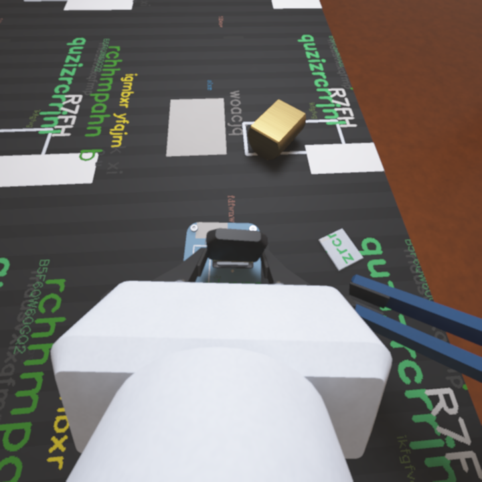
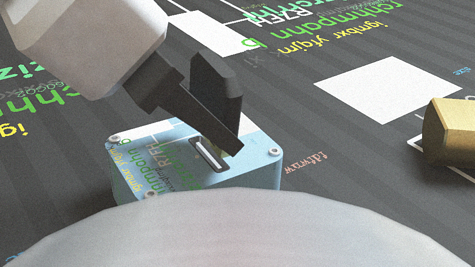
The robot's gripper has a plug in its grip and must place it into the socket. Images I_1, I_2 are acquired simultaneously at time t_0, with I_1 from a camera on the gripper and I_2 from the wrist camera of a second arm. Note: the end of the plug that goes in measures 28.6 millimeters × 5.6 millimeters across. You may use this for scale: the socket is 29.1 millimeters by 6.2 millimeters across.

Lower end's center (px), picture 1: (232, 258)
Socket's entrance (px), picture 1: (232, 263)
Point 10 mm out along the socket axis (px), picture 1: (232, 259)
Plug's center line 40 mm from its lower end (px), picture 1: (238, 234)
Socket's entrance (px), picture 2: (208, 153)
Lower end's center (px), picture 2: (210, 138)
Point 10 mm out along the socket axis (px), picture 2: (208, 135)
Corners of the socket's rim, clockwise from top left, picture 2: (188, 139), (200, 135), (229, 168), (217, 172)
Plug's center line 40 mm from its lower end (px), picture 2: (216, 62)
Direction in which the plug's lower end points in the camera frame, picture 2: [-0.09, 0.78, 0.62]
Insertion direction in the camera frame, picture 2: [-0.03, 0.82, 0.57]
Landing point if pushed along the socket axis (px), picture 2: (210, 152)
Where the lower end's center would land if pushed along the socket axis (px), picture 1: (232, 261)
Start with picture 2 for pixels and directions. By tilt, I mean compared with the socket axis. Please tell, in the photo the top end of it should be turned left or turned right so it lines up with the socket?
left
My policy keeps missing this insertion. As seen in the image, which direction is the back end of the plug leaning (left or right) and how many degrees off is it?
Right, 4 degrees
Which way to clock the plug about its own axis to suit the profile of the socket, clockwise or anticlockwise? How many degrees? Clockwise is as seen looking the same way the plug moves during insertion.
Anticlockwise, 1°
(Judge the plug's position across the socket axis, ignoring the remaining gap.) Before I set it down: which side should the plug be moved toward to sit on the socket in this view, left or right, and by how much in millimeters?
Left, 1 millimeter
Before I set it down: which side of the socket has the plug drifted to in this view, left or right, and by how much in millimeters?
Right, 1 millimeter
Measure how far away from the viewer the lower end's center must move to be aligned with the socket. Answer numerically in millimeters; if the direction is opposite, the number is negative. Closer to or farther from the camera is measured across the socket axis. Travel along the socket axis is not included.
-1
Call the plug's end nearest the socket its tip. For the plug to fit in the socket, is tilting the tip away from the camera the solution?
No
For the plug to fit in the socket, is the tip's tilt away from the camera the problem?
Yes
